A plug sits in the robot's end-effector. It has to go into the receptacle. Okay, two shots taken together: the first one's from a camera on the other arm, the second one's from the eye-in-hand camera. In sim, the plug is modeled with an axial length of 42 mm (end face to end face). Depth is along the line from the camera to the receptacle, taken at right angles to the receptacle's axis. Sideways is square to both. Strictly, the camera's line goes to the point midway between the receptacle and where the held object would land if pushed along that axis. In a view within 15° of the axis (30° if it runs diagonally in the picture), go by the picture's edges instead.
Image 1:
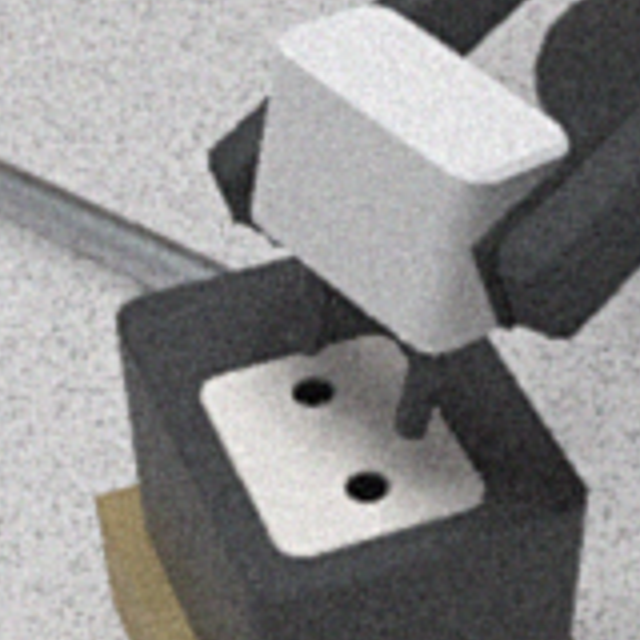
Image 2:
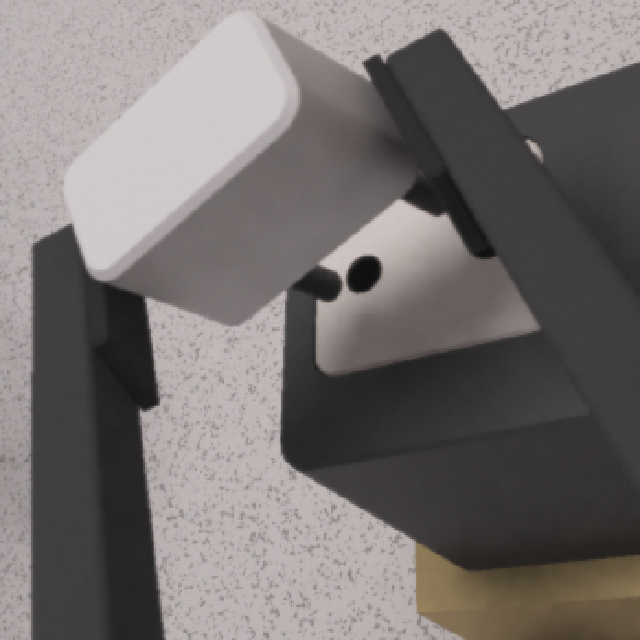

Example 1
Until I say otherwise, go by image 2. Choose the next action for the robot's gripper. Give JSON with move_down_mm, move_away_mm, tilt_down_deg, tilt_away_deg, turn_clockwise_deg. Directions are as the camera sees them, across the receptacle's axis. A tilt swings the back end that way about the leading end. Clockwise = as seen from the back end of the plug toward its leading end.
{"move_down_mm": -2.0, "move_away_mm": 1.2, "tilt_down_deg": -8, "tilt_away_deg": 8, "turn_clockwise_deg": 22}
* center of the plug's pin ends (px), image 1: (356, 389)
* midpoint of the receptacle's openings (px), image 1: (339, 438)
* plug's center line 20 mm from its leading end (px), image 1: (386, 256)
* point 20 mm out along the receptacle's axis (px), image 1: (336, 316)
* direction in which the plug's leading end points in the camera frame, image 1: [-0.18, 0.65, 0.74]
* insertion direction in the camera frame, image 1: [0.01, 0.60, 0.80]
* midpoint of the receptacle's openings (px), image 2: (423, 256)
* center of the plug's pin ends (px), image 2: (384, 245)
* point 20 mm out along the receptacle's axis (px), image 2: (334, 186)
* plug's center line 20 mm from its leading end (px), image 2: (290, 201)
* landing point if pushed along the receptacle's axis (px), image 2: (420, 272)
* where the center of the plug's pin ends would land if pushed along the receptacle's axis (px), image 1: (357, 437)
